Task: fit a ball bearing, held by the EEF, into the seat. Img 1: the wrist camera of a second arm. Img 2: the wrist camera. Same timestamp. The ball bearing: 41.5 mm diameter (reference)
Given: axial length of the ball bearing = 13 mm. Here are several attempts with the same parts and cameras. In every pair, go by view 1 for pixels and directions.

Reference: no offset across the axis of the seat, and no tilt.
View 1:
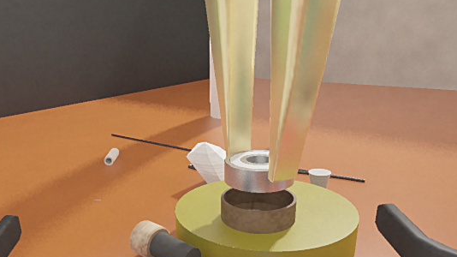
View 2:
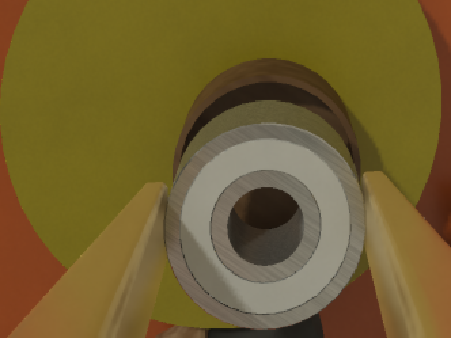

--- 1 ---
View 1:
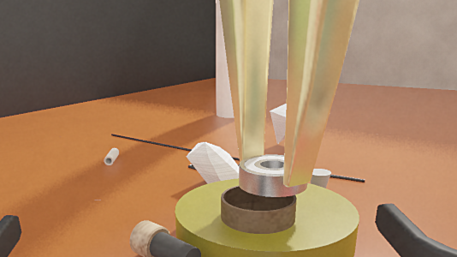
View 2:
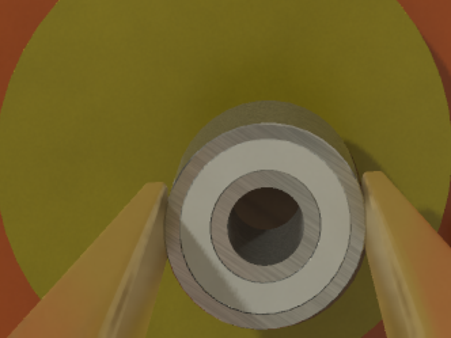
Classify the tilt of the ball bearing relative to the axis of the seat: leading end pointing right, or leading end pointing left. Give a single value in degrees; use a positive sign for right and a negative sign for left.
0.0
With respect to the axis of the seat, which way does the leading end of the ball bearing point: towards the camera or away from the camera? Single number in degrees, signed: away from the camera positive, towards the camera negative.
0.0
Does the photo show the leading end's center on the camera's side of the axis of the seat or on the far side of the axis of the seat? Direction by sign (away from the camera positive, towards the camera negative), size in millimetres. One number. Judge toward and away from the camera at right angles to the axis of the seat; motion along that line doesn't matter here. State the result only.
7.1
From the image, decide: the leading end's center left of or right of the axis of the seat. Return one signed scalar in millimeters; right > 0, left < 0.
8.3
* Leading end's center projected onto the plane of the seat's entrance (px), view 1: (271,192)
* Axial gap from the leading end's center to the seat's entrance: 5.9 mm

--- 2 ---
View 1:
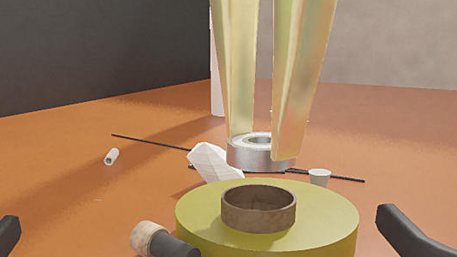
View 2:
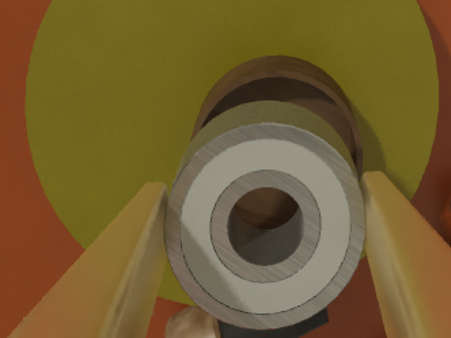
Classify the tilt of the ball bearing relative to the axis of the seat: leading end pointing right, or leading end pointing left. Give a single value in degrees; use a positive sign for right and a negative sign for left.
0.0
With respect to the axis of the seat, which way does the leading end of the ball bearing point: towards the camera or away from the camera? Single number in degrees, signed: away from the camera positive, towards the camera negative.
0.0
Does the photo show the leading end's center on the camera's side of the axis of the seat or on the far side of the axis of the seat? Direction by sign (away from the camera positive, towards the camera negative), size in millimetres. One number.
3.1
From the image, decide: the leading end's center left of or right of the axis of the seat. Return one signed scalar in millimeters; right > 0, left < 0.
0.8
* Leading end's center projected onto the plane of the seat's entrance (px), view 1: (259,194)
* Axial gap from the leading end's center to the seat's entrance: 22.2 mm

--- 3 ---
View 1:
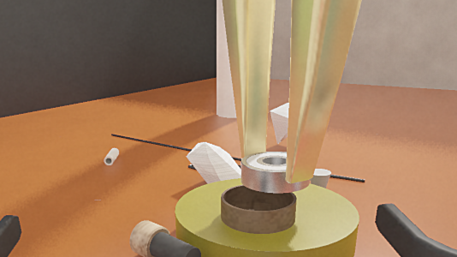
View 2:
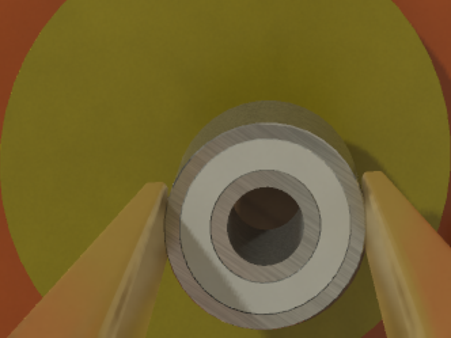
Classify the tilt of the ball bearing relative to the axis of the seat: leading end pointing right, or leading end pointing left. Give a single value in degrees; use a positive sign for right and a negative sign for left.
0.1
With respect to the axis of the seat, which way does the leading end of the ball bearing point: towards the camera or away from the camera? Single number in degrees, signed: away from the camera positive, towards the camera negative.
-0.4
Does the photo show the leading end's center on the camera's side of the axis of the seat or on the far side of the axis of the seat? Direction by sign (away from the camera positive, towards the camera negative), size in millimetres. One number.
7.8
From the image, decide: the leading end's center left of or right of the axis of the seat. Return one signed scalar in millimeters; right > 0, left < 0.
9.5
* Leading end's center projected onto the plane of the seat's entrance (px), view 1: (274,192)
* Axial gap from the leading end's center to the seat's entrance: 7.9 mm

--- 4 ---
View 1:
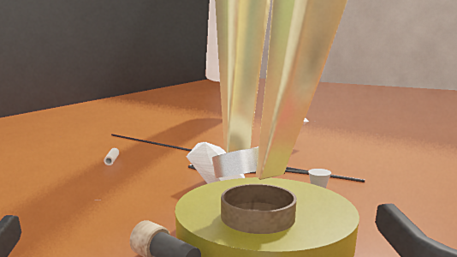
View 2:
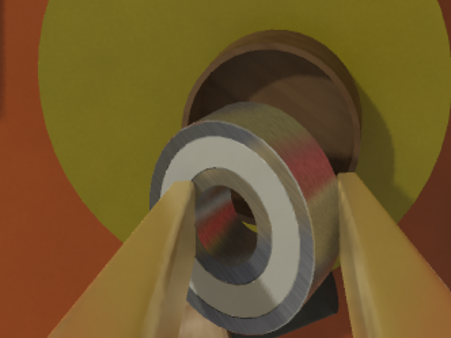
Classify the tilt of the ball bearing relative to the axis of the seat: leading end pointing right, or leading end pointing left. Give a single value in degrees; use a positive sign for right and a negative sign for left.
11.1
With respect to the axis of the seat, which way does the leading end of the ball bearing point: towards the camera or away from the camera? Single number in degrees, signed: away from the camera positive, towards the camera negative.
-19.1
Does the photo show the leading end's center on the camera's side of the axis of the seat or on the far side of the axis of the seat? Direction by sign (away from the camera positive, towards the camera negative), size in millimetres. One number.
-4.2
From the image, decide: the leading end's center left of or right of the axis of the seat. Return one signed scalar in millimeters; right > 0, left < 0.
-5.3
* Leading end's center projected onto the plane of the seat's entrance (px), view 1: (249,199)
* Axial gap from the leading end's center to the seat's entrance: 17.3 mm
